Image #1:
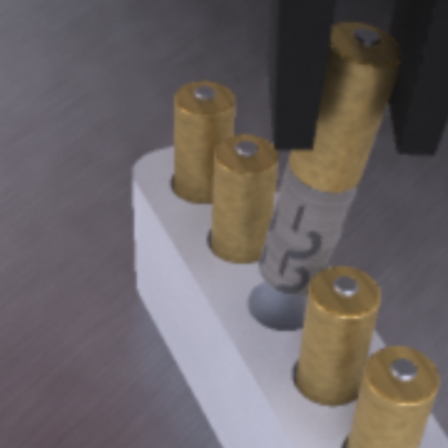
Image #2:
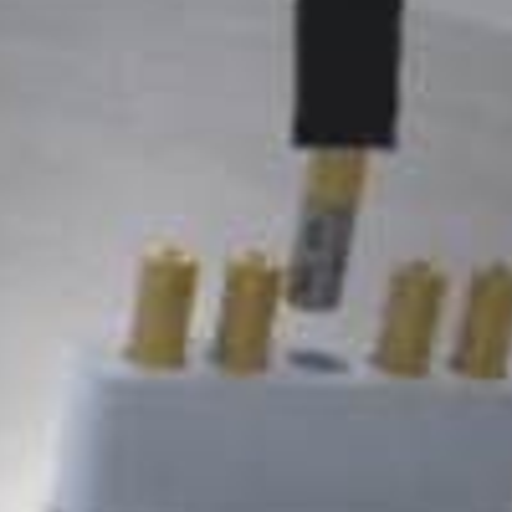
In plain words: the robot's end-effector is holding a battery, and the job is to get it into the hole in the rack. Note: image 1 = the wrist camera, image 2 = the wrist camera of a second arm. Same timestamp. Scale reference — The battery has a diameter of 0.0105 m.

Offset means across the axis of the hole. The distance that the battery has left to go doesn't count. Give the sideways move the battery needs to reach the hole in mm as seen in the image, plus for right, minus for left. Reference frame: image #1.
-0.7 mm
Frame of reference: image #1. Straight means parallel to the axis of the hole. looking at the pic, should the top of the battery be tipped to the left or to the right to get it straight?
left
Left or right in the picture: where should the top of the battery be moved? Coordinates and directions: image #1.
Left
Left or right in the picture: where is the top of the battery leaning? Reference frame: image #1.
Right
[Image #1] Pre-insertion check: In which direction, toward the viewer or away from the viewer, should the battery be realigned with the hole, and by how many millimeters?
Away from the viewer, 3.8 mm
